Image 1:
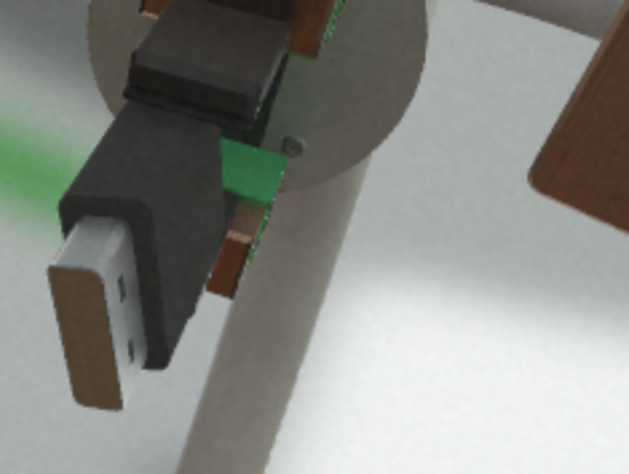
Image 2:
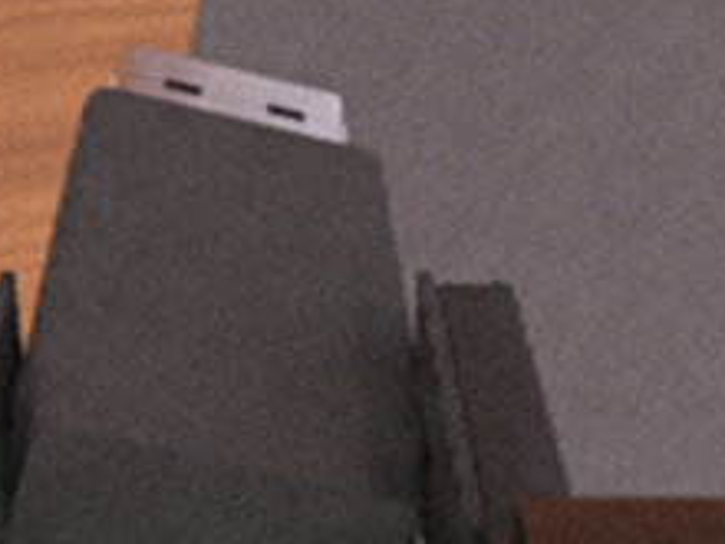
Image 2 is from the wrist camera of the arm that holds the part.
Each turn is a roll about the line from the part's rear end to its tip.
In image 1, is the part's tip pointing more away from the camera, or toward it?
Toward

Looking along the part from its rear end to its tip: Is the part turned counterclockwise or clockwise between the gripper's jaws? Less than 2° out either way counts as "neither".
Clockwise
